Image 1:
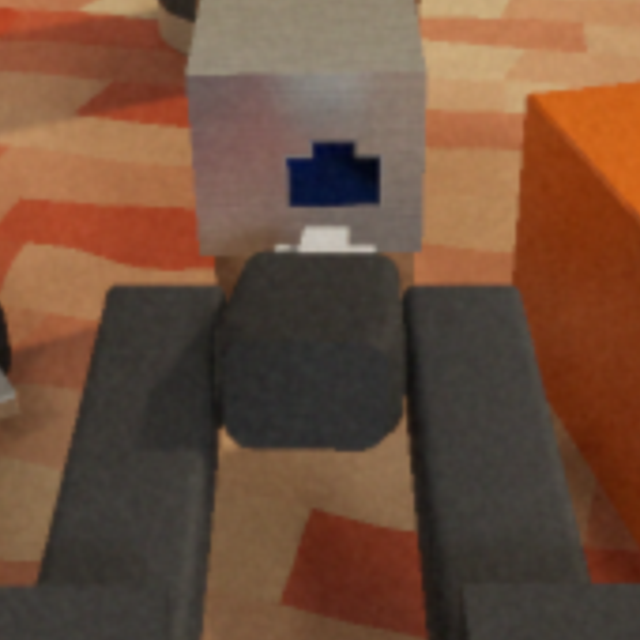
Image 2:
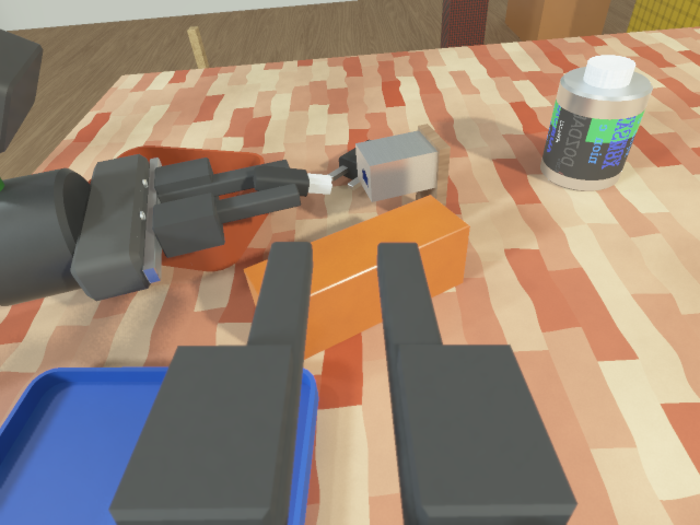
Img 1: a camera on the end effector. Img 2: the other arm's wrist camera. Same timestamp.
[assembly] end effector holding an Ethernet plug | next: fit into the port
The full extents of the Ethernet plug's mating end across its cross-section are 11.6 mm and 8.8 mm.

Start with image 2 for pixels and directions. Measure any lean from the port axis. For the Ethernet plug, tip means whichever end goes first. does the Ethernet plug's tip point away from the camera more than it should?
yes
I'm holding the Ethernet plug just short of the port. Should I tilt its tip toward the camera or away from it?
Toward the camera.
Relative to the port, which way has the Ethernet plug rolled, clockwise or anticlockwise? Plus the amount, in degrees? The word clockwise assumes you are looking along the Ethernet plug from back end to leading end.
Clockwise, 1°
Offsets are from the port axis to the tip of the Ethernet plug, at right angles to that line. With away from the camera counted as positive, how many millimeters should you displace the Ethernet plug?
-1 mm
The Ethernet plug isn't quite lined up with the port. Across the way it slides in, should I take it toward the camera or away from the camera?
toward
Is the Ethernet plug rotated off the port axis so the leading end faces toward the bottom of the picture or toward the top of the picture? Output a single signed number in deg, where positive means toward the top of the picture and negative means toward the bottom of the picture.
-16
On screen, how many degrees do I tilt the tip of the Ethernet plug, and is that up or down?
16°, up
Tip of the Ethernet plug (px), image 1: (325, 273)
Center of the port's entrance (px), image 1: (334, 181)
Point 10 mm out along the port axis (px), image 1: (335, 218)
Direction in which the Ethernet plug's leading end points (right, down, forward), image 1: [0.02, -0.28, 0.96]
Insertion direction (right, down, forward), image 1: [-0.02, -0.56, 0.83]
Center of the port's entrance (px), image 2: (365, 178)
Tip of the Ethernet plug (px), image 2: (329, 185)
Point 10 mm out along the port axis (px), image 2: (350, 181)
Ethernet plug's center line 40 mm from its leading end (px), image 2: (266, 179)
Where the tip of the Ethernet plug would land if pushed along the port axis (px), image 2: (364, 177)
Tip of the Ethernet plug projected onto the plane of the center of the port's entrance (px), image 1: (324, 182)
